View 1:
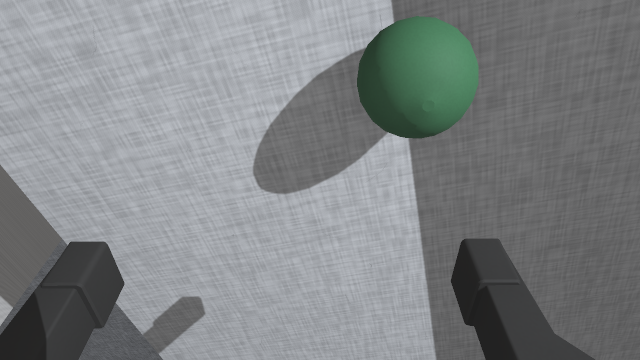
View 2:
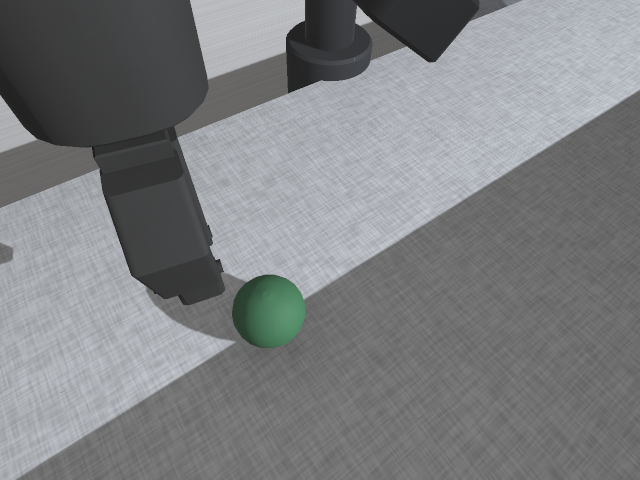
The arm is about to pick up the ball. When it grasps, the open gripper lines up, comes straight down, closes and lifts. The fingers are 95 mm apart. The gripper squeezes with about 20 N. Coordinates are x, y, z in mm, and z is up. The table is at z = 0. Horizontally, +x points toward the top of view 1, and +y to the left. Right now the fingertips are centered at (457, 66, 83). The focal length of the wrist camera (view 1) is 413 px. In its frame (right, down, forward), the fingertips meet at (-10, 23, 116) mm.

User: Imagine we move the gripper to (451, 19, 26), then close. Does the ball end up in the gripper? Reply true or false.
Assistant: false

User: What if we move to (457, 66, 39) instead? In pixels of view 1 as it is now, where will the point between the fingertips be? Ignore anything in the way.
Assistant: (294, 171)

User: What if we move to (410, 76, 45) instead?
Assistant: (274, 270)

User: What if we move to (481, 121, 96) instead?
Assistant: (30, 233)

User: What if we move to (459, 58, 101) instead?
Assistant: (316, 310)
